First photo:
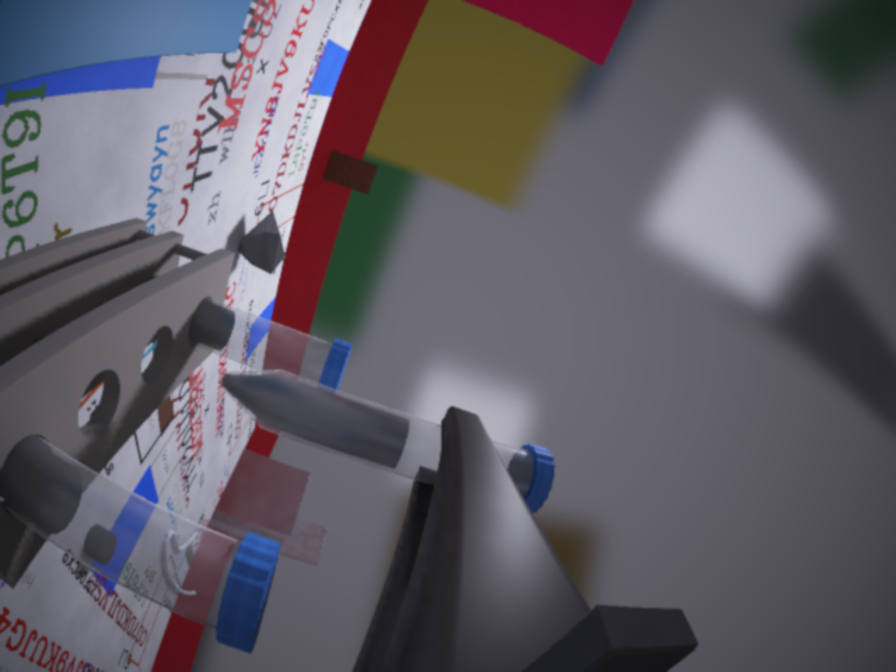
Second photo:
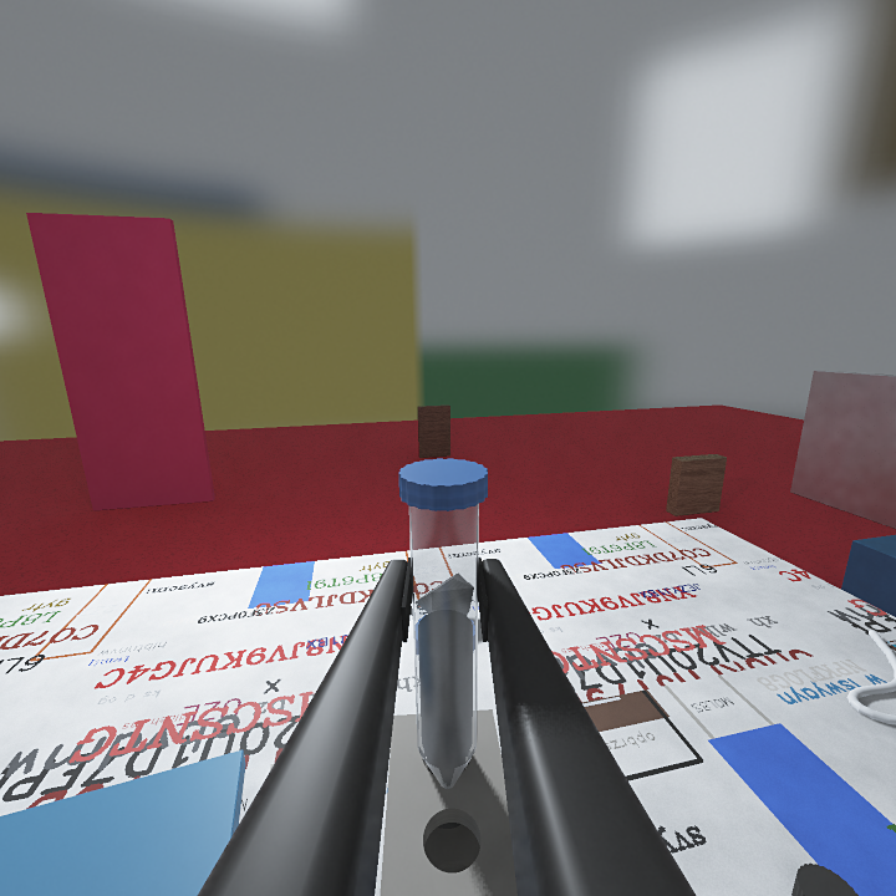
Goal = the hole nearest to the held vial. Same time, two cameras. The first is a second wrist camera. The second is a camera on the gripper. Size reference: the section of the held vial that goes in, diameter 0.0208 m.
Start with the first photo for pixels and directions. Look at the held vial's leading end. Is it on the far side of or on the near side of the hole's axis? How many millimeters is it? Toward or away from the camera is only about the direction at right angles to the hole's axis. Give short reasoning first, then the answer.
The first photo: tip at [222, 379], hole at [157, 355]
The second photo: tip at [447, 781], hole at [451, 838]
Let g be the gap along the axis, d the offset away from the first photo's camera, and s the offset downward in the first photo
s ≈ -1.2 mm
In the first photo it looks 24.0 mm out along the axis: 0.89 g + 0.45 d = 24.0
In the second photo it looks -1.3 mm across the axis (right is positive): 0.55 d + 0.84 s = -1.3
Solving: g = 27.2 mm, d = -0.5 mm
Answer: 0.5 mm to the near side
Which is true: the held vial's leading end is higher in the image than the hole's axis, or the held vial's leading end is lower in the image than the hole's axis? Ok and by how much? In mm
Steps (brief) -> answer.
Tip at [222, 379], hole at [157, 355]
Gap along the axis ≈ 27.1 mm
Pushed straight in, it lands at [158, 351]
Its miss has a component of 3.3 px toward the top of the picture
Scale that way ≈ 2.83 px/mm
Offset = 3.3 / 2.83 = 1.2 mm
Answer: 1.2 mm higher
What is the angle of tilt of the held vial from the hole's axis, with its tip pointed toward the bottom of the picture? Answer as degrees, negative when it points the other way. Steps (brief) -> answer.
Tip at [222, 379]
50 mm back along its center line: [359, 430]
If it were straight, that would be at [359, 429]
The difference has a component of 0.8 px toward the bottom of the picture
At about 2.96 px/mm, that's 0.8 / 2.96 = 0.3 mm
Its tail end leans asin(0.3 / 50) = 0° that way
Answer: 0
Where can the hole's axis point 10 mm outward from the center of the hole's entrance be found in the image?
[180, 365]
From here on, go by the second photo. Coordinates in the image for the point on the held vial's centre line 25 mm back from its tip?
[446, 725]
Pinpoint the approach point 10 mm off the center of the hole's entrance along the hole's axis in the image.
[451, 818]
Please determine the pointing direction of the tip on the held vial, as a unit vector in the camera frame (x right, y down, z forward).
[0.01, 0.97, 0.25]
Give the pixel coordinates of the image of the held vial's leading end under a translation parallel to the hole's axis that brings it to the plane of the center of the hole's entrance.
[448, 838]
